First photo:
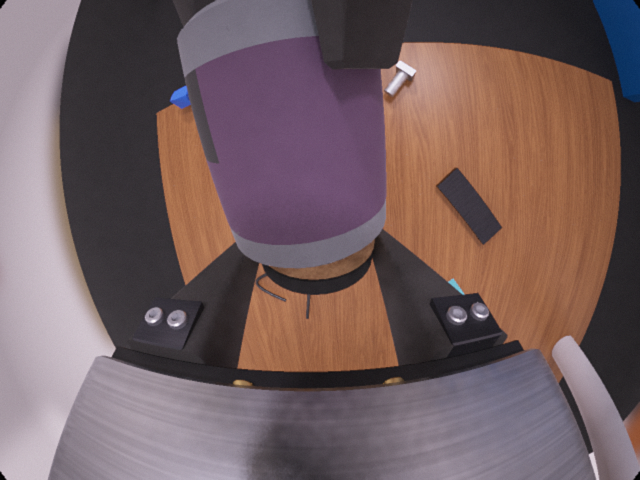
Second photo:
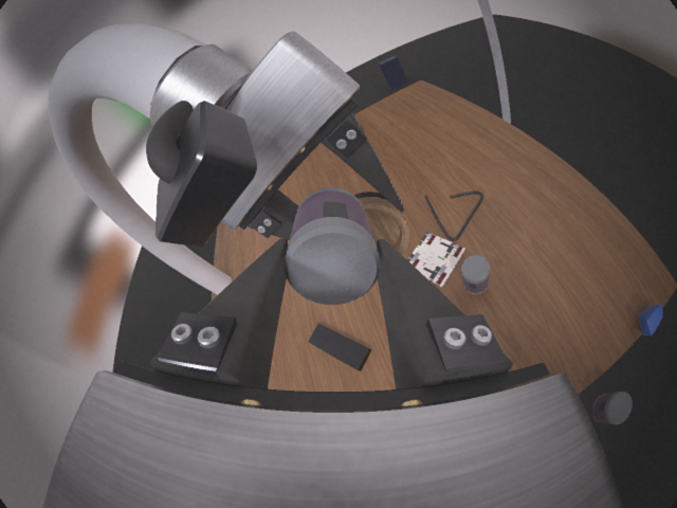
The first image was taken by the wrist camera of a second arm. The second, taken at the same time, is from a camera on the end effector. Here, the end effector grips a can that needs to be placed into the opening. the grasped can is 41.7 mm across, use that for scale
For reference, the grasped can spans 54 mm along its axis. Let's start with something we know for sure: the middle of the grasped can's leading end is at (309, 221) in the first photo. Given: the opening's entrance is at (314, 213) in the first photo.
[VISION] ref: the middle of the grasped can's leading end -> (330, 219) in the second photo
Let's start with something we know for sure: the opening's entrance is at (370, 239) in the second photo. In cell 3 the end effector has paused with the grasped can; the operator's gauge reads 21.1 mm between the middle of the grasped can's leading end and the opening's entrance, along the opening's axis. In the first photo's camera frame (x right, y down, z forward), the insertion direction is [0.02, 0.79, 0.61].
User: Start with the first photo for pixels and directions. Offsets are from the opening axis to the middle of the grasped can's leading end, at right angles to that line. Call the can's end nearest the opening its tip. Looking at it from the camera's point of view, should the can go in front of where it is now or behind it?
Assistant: behind
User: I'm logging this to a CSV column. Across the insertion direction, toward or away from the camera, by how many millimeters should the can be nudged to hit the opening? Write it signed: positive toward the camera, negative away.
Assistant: -38.0
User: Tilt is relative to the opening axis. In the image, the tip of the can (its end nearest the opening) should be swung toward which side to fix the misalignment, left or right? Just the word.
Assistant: left
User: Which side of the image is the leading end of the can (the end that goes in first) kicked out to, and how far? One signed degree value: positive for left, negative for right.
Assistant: -6°
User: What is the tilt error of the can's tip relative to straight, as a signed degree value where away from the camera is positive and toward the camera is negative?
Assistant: -2°
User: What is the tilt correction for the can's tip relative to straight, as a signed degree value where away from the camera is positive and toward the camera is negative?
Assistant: +2°
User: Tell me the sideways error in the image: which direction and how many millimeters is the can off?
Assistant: Left, 2.0 mm
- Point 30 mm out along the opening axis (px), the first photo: (312, 150)
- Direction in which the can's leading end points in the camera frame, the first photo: [0.13, 0.80, 0.59]
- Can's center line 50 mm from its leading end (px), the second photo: (332, 267)
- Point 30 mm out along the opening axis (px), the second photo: (372, 265)
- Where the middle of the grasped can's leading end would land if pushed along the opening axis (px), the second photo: (333, 204)
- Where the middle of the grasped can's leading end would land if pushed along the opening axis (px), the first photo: (312, 274)
